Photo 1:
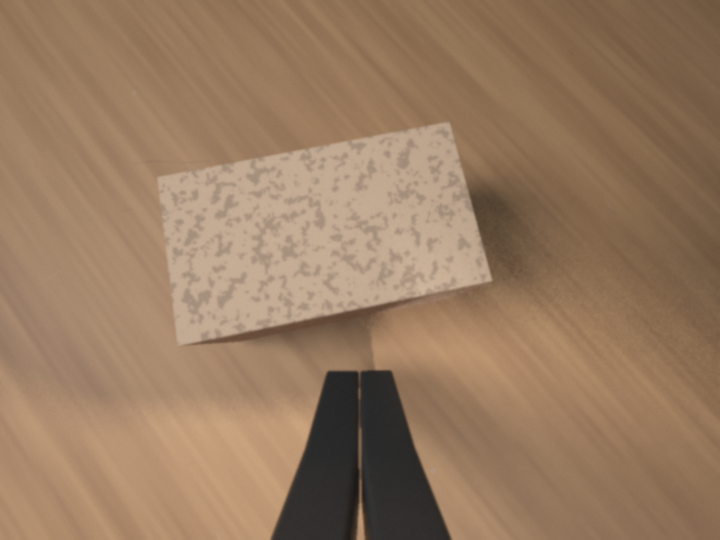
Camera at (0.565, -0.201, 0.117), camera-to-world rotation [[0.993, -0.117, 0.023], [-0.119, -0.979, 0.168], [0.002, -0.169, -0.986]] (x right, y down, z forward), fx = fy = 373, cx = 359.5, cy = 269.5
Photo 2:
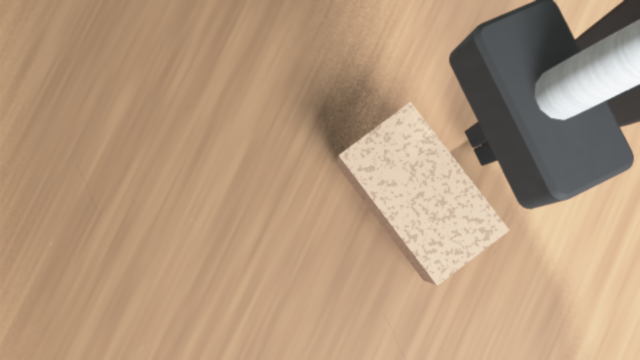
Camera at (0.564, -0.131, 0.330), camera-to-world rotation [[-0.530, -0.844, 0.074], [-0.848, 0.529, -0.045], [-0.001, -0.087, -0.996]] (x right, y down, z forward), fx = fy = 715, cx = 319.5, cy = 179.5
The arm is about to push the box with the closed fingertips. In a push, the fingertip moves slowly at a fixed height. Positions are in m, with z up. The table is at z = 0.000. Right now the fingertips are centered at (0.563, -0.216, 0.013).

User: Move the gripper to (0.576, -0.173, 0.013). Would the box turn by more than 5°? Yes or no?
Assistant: Yes

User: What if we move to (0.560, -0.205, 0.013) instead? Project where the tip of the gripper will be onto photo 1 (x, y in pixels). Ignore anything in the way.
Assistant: (342, 351)

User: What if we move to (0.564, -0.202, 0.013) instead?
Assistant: (357, 338)

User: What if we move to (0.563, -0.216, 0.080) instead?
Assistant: (360, 515)
